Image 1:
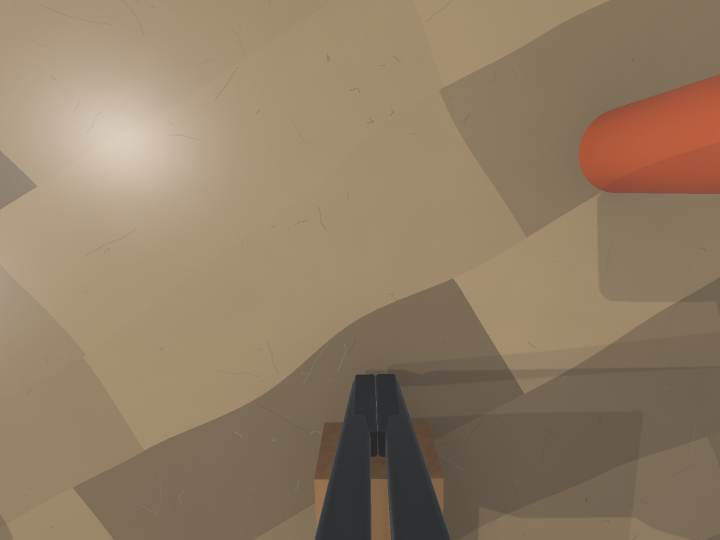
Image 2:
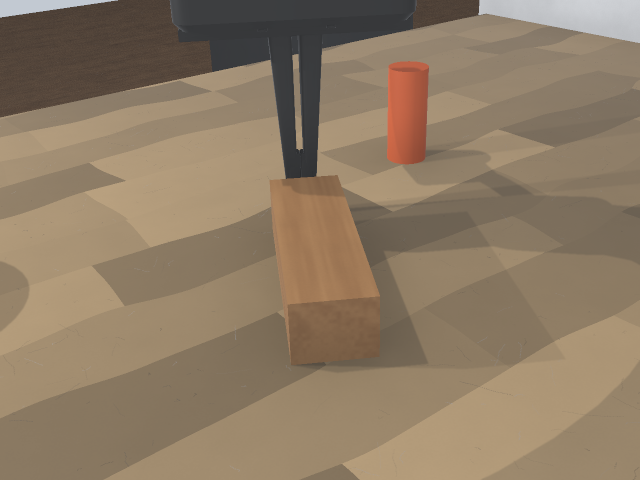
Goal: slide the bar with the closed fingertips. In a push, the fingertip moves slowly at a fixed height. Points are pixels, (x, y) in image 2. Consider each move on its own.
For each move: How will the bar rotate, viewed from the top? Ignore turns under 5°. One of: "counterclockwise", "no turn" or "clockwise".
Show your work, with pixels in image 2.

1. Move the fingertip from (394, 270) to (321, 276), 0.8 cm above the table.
Center of mass: (317, 257)
Looking along the push, its line passes 0.7 cm left of the center of mass.
Pushing on the left turns it clockwise.
Answer: clockwise

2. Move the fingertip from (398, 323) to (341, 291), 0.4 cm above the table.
Center of mass: (317, 257)
Looking along the push, its line passes 0.1 cm left of the center of mass.
The fingertip meets that side 56° from head-on, so it slides along it, and the force ends up left of the center of mass.
That turns it clockwise.
Answer: clockwise

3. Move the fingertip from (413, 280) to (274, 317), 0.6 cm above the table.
Center of mass: (317, 257)
Looking along the push, its line passes 2.6 cm left of the center of mass.
Pushing on the left turns it clockwise.
Answer: clockwise

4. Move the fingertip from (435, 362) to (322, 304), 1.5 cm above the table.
Center of mass: (317, 257)
Looking along the push, its line passes 2.8 cm left of the center of mass.
Pushing on the left turns it clockwise.
Answer: clockwise

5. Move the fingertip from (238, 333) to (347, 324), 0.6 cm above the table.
Center of mass: (317, 257)
Looking along the push, its line passes 4.5 cm right of the center of mass.
Pushing on the right turns it counterclockwise.
Answer: counterclockwise
